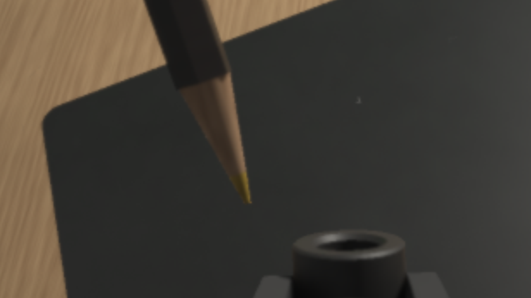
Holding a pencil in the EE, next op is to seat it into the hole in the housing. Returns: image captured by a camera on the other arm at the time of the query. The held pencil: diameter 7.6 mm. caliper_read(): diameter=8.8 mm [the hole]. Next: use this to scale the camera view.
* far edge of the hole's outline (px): [346, 234]
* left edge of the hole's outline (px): [315, 243]
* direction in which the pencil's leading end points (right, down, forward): [0.30, 0.92, 0.26]
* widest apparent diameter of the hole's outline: 65 px
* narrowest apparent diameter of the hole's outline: 15 px
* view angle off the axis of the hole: 76.5 degrees
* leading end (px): [247, 202]
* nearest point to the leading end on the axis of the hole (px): [347, 193]

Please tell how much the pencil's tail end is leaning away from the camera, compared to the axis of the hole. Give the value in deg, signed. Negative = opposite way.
-3.2
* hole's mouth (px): [348, 241]

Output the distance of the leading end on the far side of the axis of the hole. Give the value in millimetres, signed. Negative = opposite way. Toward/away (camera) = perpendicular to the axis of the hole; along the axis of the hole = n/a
-4.3

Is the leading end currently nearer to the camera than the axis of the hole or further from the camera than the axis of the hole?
nearer

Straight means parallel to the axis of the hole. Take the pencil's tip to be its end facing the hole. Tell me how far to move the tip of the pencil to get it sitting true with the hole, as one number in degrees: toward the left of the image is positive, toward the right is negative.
16.0°

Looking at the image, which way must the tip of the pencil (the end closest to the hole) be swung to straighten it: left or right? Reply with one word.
left
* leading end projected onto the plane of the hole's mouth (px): [250, 253]
